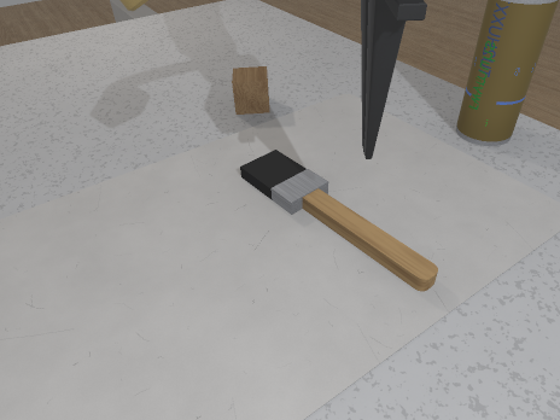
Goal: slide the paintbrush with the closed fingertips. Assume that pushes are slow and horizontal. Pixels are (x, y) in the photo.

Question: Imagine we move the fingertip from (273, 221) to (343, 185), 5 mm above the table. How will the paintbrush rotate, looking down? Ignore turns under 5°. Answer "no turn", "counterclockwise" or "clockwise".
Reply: clockwise
